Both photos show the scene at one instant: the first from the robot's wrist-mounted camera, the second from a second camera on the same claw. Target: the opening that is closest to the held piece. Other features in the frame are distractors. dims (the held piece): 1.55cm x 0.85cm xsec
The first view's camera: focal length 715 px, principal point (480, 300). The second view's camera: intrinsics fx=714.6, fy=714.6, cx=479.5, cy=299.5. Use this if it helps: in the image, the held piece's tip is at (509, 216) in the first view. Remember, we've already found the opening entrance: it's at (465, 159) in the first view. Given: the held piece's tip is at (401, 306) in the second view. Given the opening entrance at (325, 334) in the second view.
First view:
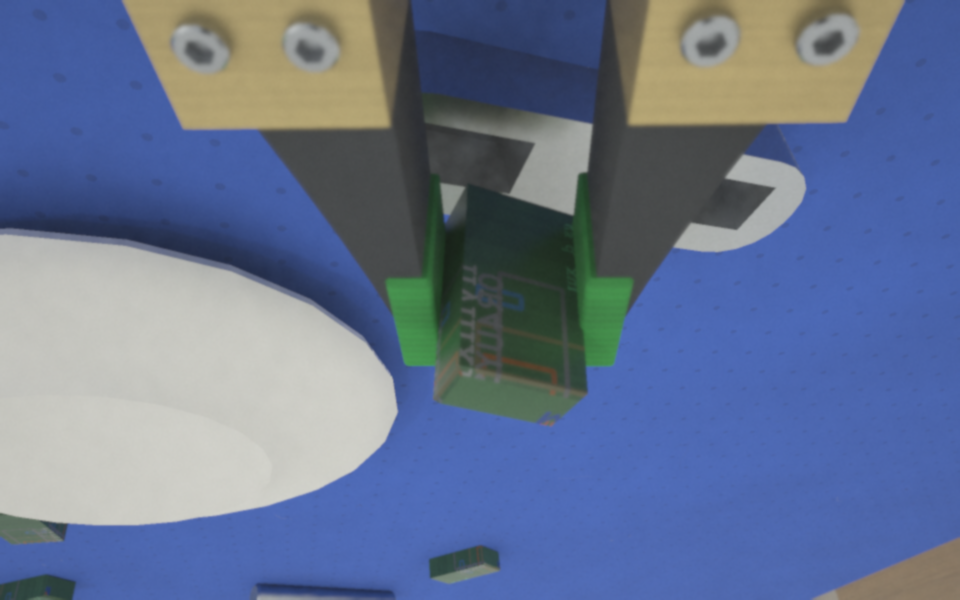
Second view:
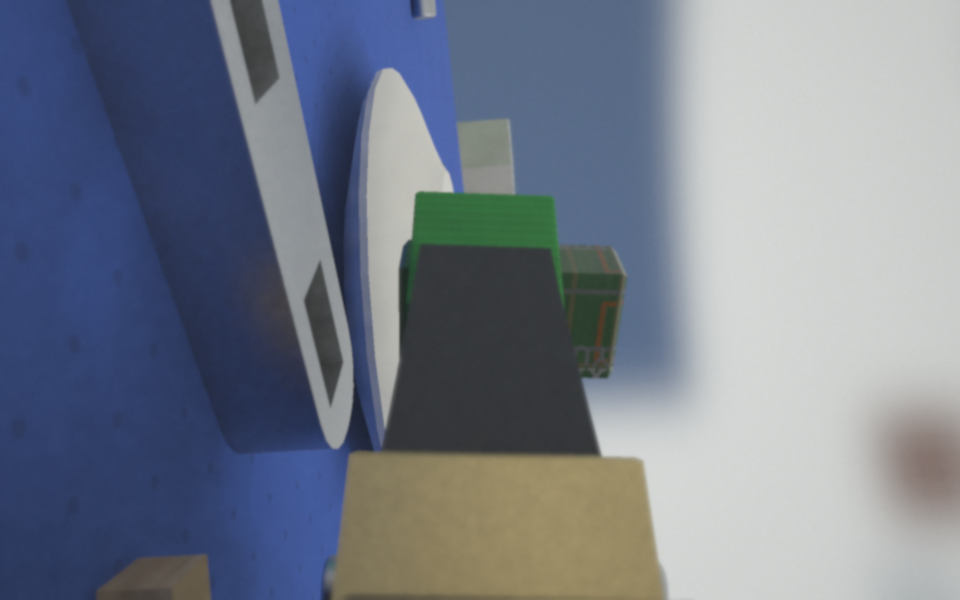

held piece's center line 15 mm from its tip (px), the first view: (509, 305)
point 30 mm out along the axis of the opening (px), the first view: (488, 335)
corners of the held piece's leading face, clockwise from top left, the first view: (470, 184), (567, 213), (544, 244), (451, 218)
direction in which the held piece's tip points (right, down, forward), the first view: [0.02, -0.81, 0.59]
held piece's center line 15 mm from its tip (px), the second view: (514, 309)
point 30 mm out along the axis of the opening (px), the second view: (543, 320)
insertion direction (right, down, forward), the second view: [-1.00, 0.07, 0.04]
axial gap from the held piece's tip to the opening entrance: 11.3 mm
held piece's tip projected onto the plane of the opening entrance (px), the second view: (316, 311)
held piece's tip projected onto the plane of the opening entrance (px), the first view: (499, 157)

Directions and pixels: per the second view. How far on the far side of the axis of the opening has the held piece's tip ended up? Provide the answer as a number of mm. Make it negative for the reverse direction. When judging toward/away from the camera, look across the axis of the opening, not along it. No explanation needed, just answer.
-3.8

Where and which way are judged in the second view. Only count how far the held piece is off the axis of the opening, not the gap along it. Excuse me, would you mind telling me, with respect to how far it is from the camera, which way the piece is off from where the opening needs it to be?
Too near the camera

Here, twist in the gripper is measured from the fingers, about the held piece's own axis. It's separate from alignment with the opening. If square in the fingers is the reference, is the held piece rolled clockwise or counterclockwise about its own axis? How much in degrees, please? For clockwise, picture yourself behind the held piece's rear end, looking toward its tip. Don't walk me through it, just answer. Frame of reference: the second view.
24° clockwise

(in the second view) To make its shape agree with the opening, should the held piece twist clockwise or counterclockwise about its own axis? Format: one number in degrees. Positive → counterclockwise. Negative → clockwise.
+4

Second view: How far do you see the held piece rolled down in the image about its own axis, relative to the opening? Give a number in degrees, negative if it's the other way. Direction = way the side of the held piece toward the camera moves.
-4

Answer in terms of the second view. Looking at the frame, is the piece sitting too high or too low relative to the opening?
Too high

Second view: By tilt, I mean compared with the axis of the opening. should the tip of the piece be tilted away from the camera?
yes

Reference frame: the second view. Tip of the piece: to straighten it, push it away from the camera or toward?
Away

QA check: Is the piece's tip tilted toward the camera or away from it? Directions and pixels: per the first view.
The tip is tilted 2° away from the camera.

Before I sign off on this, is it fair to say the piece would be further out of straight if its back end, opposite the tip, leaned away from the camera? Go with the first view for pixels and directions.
No
